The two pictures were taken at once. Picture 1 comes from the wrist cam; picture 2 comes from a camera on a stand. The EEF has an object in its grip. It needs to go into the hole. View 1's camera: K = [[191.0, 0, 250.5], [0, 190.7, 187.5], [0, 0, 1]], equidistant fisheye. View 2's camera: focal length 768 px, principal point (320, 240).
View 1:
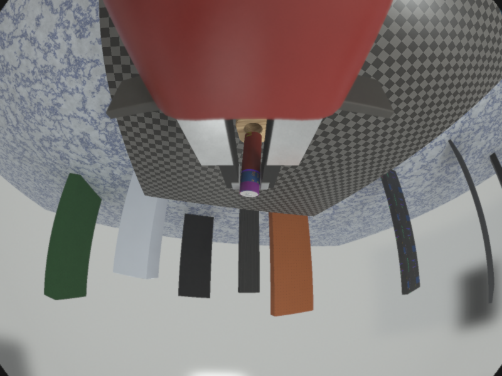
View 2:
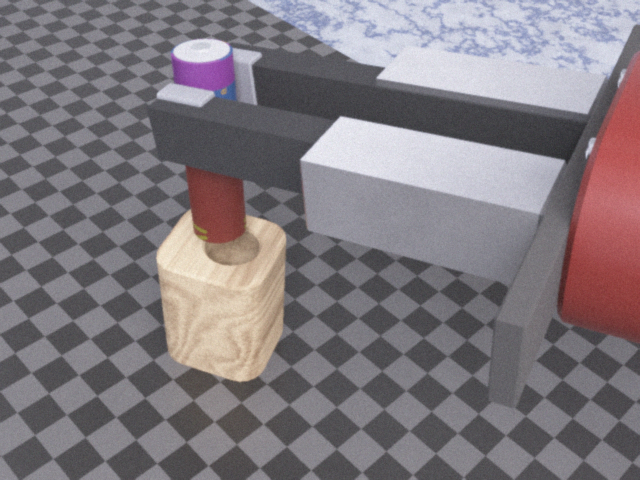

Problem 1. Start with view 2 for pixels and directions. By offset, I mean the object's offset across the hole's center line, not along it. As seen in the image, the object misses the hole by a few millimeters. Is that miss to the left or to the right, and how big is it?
To the left, 3.9 mm
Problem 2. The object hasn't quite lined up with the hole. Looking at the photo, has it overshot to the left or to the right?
It has overshot to the left.
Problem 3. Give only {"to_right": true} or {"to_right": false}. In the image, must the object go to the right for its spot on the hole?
{"to_right": true}
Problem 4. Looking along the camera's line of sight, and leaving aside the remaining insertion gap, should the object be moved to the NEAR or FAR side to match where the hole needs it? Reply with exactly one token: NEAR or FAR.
NEAR
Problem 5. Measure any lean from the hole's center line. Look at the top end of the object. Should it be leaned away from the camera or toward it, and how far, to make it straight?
Toward the camera, 6.4 degrees
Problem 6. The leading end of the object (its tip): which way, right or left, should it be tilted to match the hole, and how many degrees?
Left, 2.8°
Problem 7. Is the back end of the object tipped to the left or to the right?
left
